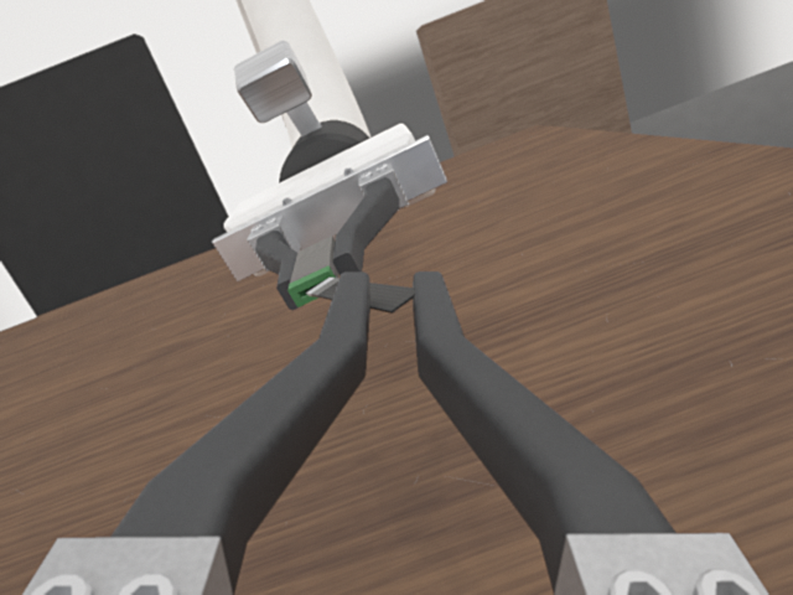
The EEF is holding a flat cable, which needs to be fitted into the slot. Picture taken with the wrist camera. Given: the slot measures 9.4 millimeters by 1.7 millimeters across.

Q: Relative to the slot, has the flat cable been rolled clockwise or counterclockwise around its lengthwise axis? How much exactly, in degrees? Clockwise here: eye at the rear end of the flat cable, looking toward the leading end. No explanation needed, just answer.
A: counterclockwise, 1 degree
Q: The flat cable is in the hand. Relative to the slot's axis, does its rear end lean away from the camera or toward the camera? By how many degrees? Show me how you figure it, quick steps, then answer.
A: Leading end at (319, 286)
50 mm back along its center line: (392, 298)
If it were straight, that would be at (307, 372)
The difference has a component of 72.3 px toward the camera
At about 3.99 px/mm, that's 72.3 / 3.99 = 18.1 mm
Its rear end leans asin(18.1 / 50) = 21° that way, so its leading end points away from the camera
Answer: toward, 21 degrees
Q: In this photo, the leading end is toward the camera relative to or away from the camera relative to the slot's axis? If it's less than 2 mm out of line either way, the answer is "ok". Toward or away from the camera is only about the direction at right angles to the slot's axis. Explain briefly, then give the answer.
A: Leading end at (319, 286), slot at (312, 289)
Gap along the axis ≈ 6.8 mm
Pushed straight in, it lands at (320, 278)
Its miss has a component of 12.2 px toward the camera
Scale that way ≈ 2.91 px/mm
Offset = 12.2 / 2.91 = 4.2 mm
Answer: toward
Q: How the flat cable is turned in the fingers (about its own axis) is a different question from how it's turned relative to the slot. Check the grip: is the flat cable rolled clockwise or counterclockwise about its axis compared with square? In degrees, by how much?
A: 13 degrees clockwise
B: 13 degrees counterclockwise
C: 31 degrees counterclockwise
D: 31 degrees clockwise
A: C
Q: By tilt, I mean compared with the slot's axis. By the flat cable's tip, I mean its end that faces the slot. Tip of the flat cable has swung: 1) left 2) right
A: 1
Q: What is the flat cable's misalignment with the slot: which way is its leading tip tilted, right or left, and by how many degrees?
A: Left, 19 degrees
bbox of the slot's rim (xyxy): [298, 281, 327, 297]
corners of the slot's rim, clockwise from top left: (298, 293), (324, 281), (327, 285), (301, 297)
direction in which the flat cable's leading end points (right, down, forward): [-0.45, -0.08, 0.89]
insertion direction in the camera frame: [-0.07, -0.41, 0.91]
